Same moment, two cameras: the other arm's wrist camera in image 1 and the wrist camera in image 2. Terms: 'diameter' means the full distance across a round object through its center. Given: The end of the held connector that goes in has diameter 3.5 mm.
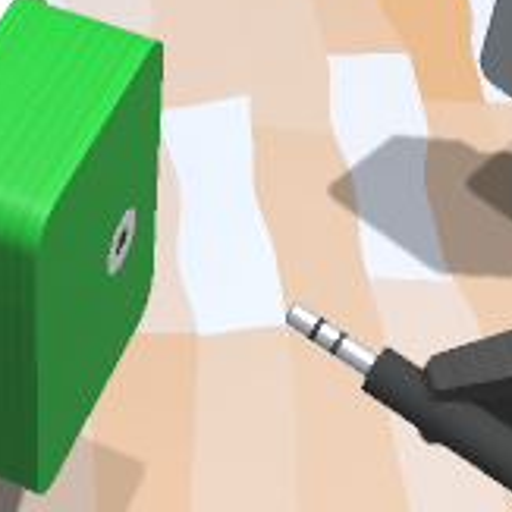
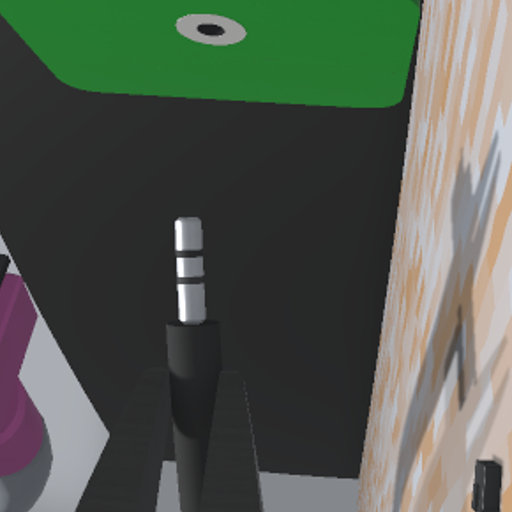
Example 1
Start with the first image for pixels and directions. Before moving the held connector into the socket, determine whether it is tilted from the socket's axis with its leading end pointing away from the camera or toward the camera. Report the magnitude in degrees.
3 deg away
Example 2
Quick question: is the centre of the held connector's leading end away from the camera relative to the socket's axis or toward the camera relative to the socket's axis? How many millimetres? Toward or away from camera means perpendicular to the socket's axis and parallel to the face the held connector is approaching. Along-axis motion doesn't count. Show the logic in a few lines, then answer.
The first image: leading end at [290, 311], socket at [121, 241]
The second image: leading end at [188, 217], socket at [210, 29]
Let g be the gap along the axis, d the offset away from the first image's camera, and s the offset downward in the first image
s ≈ 0.9 mm
In the first image it looks 25.7 mm out along the axis: 0.97 g + 0.25 d = 25.7
In the second image it looks 0.2 mm across the axis (right is positive): 0.63 d + 0.78 s = 0.2
Solving: g = 26.7 mm, d = -0.8 mm
Answer: 0.8 mm toward
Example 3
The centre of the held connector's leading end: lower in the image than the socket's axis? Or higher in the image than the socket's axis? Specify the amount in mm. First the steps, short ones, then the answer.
Leading end at [290, 311], socket at [121, 241]
Gap along the axis ≈ 26.7 mm
Pushed straight in, it lands at [118, 246]
Its miss has a component of 6.1 px down in the image
Scale that way ≈ 6.92 px/mm
Offset = 6.1 / 6.92 = 0.9 mm
Answer: 0.9 mm lower
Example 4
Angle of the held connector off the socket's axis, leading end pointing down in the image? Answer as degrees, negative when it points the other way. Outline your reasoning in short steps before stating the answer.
Leading end at [290, 311]
30 mm back along its center line: [477, 436]
If it were straight, that would be at [498, 389]
The difference has a component of 51.8 px down in the image
At about 7.55 px/mm, that's 51.8 / 7.55 = 6.9 mm
Its back end leans asin(6.9 / 30) = 13° that way, so its leading end points up in the image
Answer: -13
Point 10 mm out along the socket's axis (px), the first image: [184, 264]
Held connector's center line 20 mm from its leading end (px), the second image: [195, 366]
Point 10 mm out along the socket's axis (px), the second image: [201, 95]
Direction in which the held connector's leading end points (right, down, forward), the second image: [-0.05, -0.99, 0.16]
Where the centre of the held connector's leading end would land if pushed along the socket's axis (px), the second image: [211, 33]
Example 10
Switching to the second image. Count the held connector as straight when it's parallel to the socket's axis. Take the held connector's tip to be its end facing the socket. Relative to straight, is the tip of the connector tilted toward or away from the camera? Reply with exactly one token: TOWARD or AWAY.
TOWARD
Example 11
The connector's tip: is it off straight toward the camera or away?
Toward, by 10°.
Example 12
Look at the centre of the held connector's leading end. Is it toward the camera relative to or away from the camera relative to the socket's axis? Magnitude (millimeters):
1.1 mm away
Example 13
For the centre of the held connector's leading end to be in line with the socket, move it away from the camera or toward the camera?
Toward
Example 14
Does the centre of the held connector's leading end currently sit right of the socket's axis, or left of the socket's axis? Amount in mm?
0.2 mm right
